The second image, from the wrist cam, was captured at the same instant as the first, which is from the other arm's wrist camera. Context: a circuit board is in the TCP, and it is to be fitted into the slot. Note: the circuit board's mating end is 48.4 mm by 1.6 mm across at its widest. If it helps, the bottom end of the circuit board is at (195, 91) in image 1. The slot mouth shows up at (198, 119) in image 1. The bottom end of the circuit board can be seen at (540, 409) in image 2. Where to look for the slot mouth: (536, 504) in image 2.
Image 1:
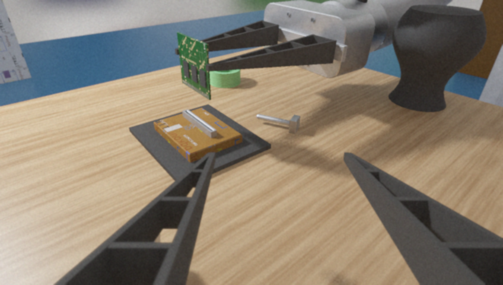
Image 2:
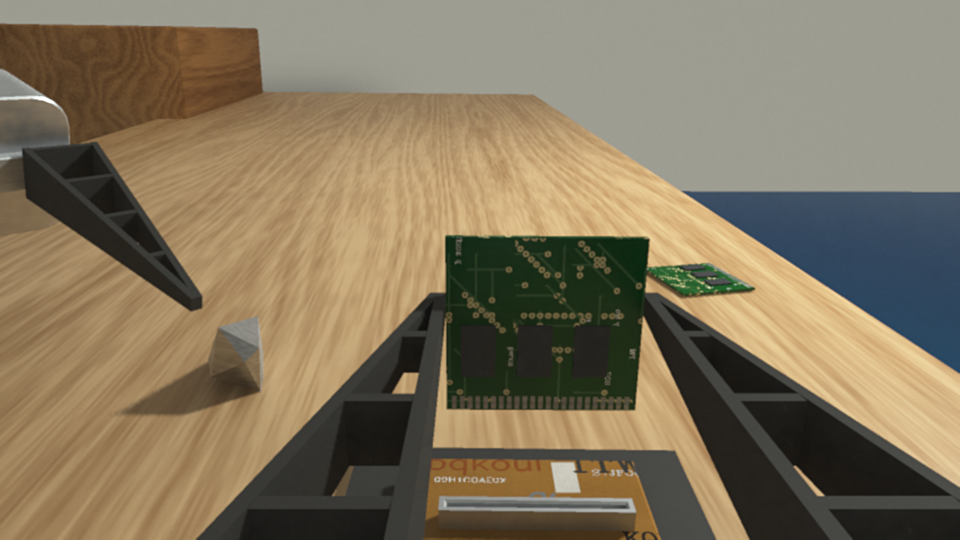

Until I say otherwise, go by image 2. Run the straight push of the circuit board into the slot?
Yes. It's lined up and straight, so push it straight in.
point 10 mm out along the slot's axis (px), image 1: (197, 110)
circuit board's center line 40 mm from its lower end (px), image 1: (192, 45)
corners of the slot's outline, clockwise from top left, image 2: (447, 500), (625, 502), (626, 507), (446, 505)
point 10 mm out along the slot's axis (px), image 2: (538, 472)
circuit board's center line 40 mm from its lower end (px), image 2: (546, 261)
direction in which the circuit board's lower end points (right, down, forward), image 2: [-0.01, 0.95, 0.32]
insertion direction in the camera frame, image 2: [-0.01, 0.95, 0.32]
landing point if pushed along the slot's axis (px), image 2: (536, 503)
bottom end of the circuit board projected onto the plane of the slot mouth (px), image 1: (198, 120)
